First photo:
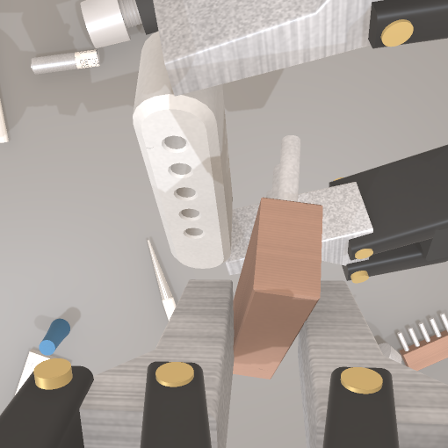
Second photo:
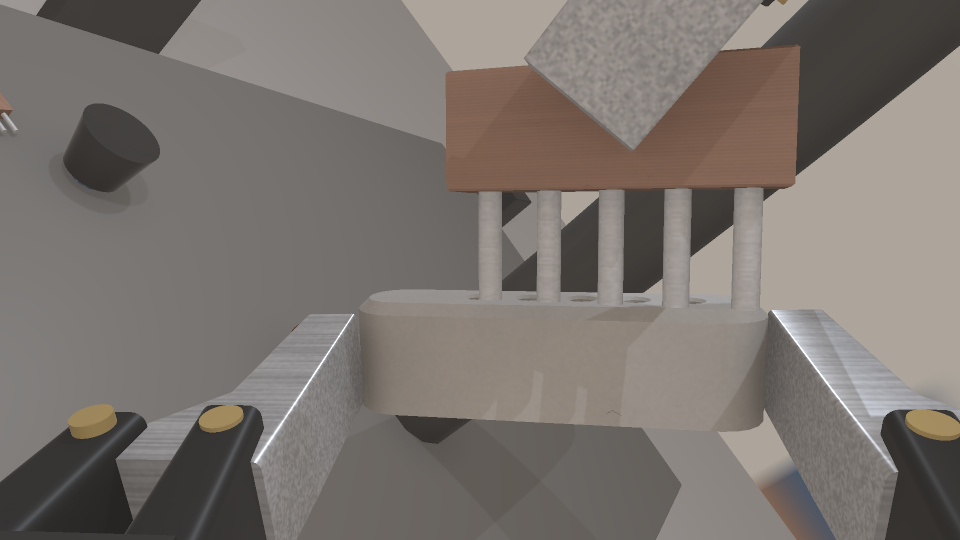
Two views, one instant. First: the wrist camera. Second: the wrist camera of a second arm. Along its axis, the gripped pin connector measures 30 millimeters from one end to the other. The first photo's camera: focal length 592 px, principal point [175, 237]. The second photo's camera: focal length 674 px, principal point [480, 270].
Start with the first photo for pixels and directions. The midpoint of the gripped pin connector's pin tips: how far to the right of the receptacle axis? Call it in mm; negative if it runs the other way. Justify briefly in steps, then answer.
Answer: Leading end at [275, 193], receptacle at [185, 194]
Gap along the axis ≈ 2.9 mm
Pushed straight in, it lands at [274, 180]
Its miss has a component of 88.6 px to the right
Scale that way ≈ 5.13 px/mm
Offset = 88.6 / 5.13 = 17.3 mm
So: 17.3
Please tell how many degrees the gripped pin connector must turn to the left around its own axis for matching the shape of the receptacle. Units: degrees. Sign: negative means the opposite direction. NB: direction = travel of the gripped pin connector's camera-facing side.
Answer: 9
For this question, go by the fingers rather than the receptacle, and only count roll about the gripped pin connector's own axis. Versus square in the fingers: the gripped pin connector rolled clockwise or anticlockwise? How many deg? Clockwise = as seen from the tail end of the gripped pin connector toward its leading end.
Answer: Clockwise, 9°
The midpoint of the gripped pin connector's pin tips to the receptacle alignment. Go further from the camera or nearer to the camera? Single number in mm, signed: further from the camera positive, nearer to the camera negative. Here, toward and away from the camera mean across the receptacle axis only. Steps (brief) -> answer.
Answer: The first photo: leading end at [275, 193], receptacle at [185, 194]
The second photo: leading end at [610, 303], receptacle at [581, 298]
Let g be the gap along the axis, d the offset away from the first photo's camera, and s the offset to the right in the first photo
s ≈ 17.3 mm
In the first photo it looks -1.3 mm out along the axis: 0.84 g + 0.54 d - 0.05 s = -1.3
In the second photo it looks 3.6 mm across the axis (right is positive): -0.99 d - 0.1 s = 3.6
Solving: g = 2.9 mm, d = -5.4 mm
So: 5.4
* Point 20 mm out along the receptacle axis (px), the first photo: [178, 284]
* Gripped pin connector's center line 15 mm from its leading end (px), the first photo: [269, 264]
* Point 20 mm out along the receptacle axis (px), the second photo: [582, 167]
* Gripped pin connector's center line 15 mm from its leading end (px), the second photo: [611, 184]
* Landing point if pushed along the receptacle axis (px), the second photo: [609, 325]
